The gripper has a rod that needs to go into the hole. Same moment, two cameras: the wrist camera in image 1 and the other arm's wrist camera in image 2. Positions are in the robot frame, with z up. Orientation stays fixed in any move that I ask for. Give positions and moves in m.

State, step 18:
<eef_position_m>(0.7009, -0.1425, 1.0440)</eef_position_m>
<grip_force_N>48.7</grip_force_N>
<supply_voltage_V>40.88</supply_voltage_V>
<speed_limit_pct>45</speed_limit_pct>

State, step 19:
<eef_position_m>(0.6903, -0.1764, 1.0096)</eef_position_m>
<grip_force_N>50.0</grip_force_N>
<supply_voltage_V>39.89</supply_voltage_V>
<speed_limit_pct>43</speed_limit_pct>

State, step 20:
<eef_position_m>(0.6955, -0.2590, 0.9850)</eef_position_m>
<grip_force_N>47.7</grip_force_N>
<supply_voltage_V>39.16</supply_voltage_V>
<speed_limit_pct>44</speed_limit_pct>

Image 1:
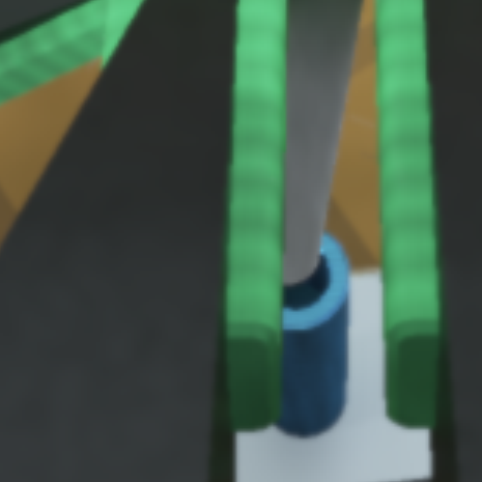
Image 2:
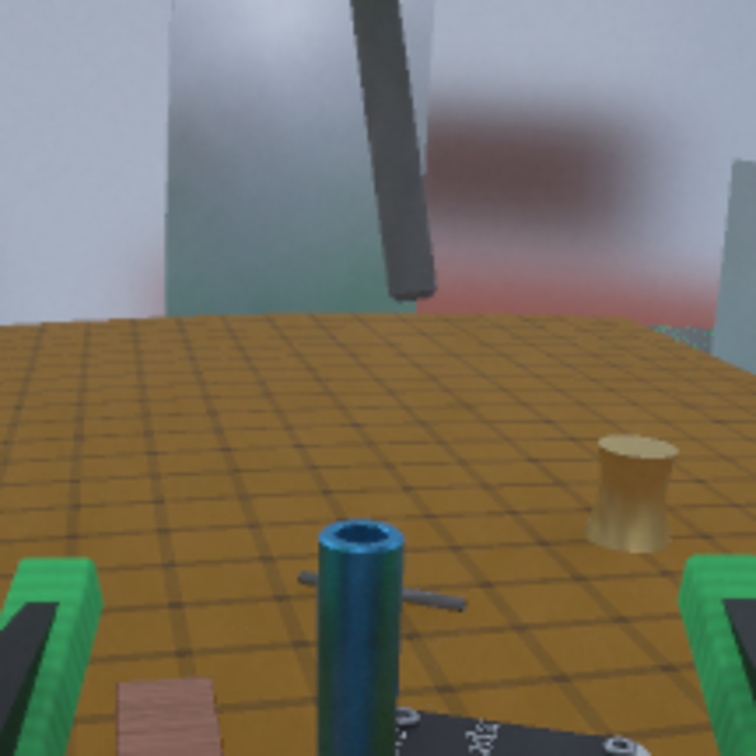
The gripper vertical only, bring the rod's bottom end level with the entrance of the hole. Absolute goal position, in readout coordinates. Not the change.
(0.6955, -0.2590, 0.9605)

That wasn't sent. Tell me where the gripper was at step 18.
(0.7009, -0.1425, 1.0440)

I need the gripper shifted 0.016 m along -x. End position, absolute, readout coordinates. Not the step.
(0.6795, -0.2590, 0.9850)

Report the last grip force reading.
47.7 N
